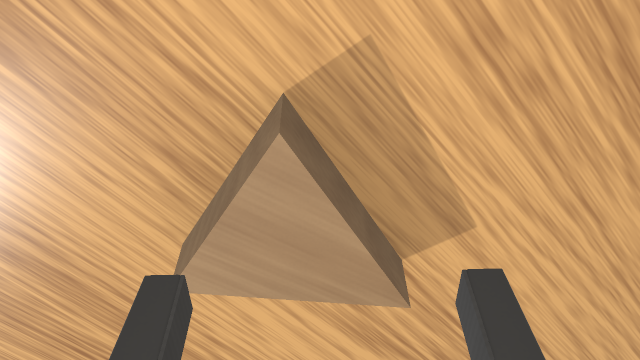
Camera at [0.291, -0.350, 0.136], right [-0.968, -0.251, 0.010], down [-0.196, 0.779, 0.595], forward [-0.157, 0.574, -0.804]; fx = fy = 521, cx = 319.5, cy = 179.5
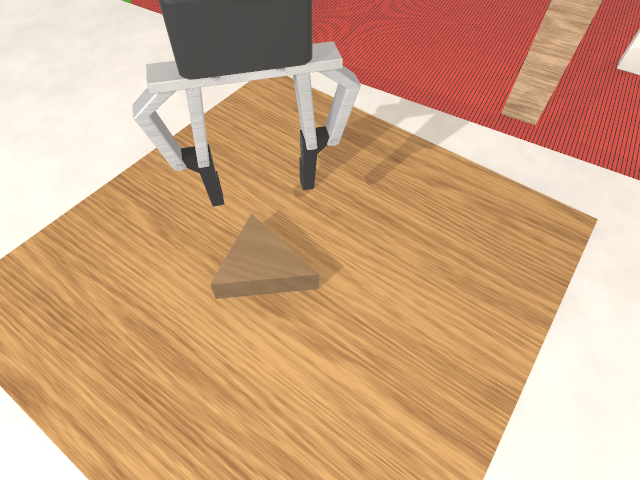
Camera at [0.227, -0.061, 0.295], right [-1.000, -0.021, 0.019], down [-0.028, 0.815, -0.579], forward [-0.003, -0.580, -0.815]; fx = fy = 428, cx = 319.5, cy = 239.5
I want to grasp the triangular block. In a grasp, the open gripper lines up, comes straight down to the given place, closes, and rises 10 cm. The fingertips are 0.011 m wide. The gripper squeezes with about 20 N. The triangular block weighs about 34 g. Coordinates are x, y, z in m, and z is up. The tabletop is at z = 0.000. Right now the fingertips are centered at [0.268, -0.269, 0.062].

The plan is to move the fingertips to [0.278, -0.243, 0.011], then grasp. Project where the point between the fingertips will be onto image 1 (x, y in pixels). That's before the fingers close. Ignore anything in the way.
[269, 214]

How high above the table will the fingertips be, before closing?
0.011 m

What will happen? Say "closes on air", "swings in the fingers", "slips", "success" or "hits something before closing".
hits something before closing
